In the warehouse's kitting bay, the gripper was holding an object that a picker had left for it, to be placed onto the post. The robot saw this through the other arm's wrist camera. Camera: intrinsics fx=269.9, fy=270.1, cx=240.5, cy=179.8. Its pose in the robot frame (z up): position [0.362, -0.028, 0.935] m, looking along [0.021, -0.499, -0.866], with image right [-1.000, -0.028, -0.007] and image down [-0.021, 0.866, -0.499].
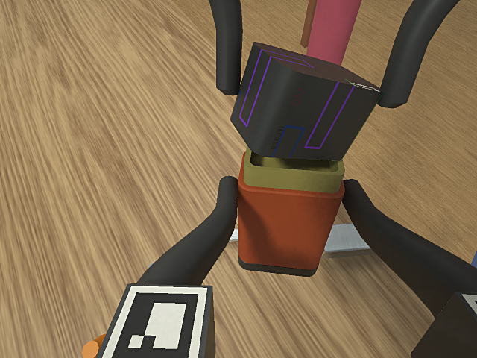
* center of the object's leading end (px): [286, 138]
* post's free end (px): [293, 152]
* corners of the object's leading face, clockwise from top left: [225, 114], [309, 125], [347, 161], [254, 157]
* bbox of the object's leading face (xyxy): [225, 114, 347, 161]
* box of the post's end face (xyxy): [242, 132, 346, 176]
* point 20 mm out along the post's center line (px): [301, 101]
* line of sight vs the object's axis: 67 degrees
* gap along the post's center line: 6.1 mm
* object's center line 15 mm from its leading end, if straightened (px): [292, 98]
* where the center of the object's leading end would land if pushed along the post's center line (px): [284, 152]
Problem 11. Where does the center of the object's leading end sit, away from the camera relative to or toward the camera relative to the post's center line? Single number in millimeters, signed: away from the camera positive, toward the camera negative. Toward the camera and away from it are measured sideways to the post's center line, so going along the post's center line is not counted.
-0.7
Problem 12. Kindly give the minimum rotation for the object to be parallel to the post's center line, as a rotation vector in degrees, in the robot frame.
[-6, 16, 5]
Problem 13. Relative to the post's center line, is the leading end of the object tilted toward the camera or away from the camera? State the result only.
toward
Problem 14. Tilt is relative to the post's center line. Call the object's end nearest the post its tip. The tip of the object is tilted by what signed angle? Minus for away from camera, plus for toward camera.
+9°
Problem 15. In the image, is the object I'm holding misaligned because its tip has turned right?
No
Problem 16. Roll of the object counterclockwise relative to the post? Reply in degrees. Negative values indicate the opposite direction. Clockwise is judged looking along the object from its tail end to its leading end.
28
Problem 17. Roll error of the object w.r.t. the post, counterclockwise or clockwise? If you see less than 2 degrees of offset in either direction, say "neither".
counterclockwise
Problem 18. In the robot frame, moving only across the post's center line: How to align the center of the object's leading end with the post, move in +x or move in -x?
-x
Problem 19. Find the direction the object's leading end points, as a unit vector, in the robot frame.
[0.29, 0.39, -0.87]
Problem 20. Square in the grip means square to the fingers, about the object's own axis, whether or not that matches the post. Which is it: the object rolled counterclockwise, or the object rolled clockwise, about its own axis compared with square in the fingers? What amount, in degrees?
counterclockwise, 29 degrees
